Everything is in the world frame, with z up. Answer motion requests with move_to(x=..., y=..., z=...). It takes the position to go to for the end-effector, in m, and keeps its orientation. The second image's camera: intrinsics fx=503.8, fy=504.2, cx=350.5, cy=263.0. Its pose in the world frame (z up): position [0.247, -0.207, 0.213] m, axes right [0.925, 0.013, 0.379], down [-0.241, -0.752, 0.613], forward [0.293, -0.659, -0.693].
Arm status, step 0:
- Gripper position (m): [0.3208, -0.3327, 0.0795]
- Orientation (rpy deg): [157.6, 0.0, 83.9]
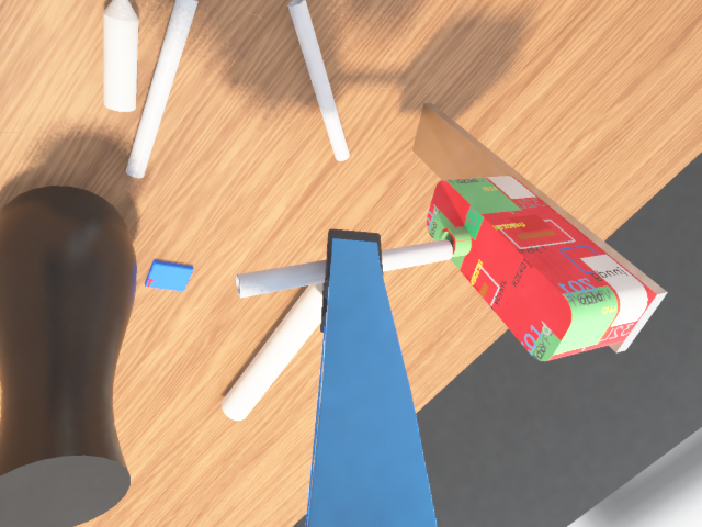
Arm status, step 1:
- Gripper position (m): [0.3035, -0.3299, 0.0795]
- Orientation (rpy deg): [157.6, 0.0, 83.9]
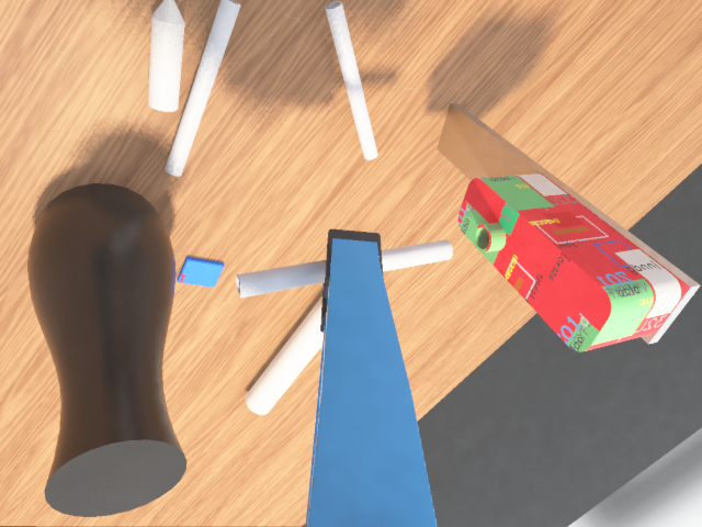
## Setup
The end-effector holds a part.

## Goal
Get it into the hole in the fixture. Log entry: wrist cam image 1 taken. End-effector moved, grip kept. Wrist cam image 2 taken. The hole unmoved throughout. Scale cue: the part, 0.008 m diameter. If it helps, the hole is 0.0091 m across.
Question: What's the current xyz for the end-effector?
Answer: [0.3035, -0.3299, 0.0795]

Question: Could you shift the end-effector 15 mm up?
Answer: move_to(x=0.3035, y=-0.3299, z=0.0945)

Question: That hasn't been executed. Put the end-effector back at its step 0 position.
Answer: move_to(x=0.3208, y=-0.3327, z=0.0795)
